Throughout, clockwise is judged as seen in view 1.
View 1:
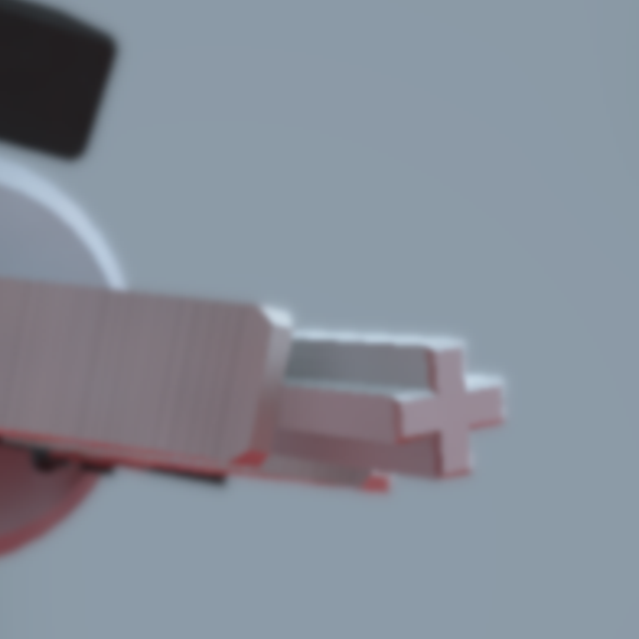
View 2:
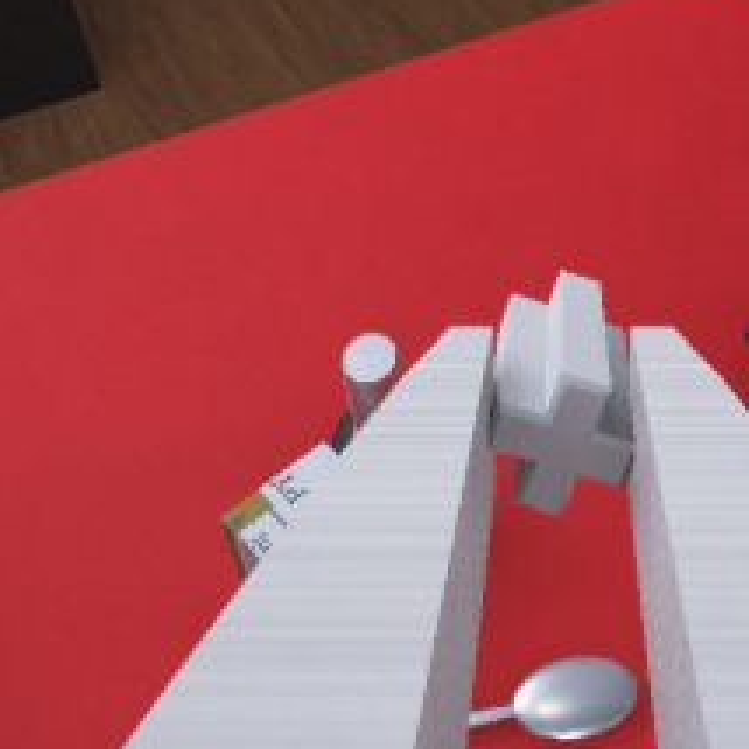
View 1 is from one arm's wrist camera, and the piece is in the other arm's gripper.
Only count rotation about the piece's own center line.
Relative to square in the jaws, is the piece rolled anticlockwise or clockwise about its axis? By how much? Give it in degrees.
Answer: Anticlockwise, 19°
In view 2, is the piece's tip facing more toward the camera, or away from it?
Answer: Away
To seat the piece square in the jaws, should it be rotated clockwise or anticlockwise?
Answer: Clockwise
